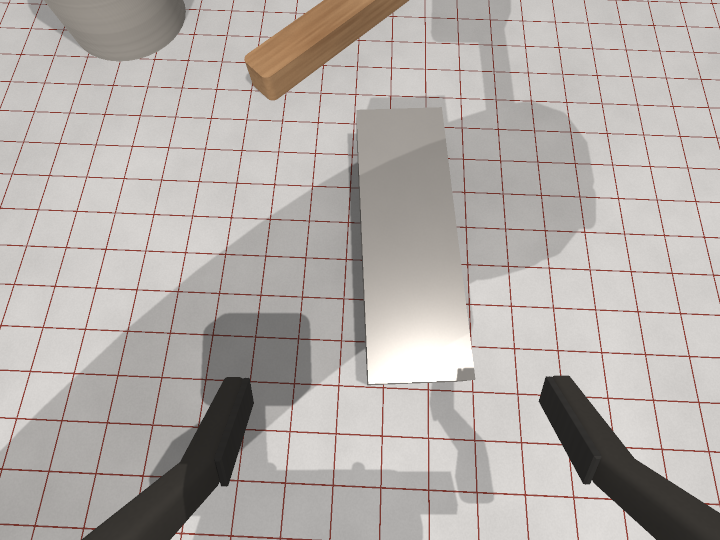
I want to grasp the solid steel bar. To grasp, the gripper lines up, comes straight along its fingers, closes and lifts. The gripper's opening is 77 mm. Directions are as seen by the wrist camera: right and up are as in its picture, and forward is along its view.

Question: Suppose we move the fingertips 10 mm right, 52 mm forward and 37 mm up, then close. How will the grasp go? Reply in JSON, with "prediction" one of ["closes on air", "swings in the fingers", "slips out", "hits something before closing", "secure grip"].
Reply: {"prediction": "closes on air"}

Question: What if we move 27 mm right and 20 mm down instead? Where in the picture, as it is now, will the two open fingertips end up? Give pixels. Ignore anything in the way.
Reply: (355, 463) and (644, 461)

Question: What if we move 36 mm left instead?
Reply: (117, 389) and (406, 388)

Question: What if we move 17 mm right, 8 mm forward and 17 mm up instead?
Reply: (317, 321) and (586, 320)
